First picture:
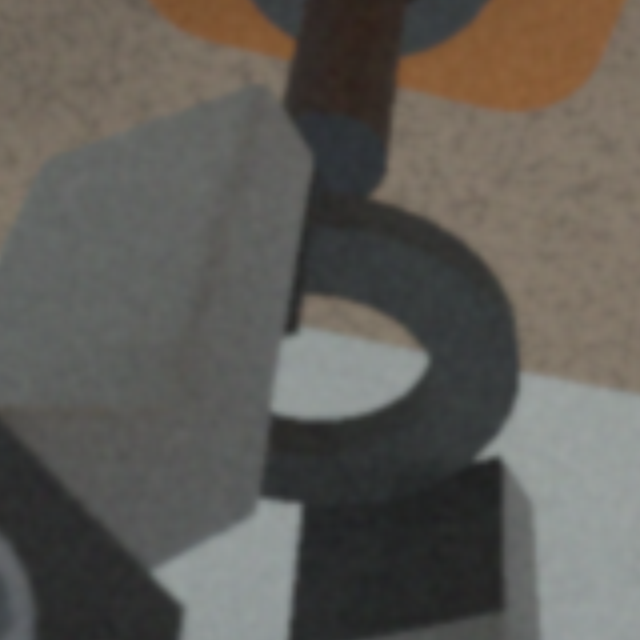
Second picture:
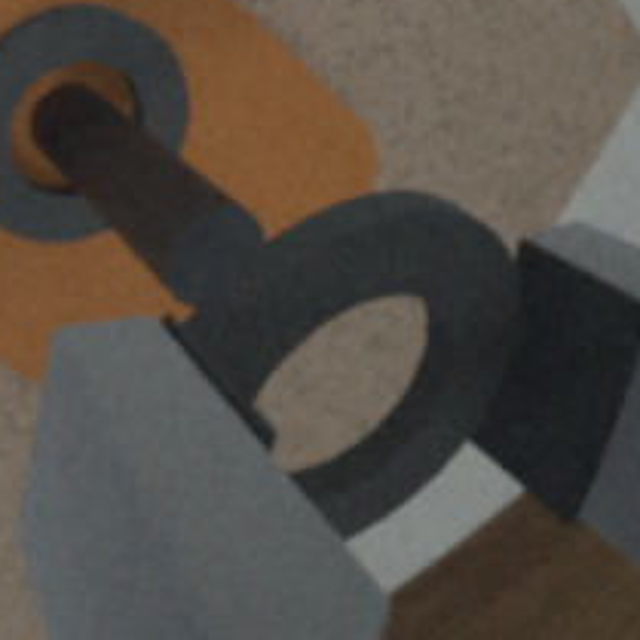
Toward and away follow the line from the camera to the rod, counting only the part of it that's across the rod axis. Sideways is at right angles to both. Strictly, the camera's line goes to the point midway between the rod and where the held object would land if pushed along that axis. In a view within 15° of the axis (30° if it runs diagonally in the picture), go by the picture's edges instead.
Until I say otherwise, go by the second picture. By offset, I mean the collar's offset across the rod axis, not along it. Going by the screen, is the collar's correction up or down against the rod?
The correction is up on the screen.
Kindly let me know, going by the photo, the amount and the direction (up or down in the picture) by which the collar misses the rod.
Down, 0.9 mm
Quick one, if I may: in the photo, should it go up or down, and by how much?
Up, 0.9 mm
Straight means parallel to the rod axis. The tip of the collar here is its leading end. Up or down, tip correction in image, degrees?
Down 3°
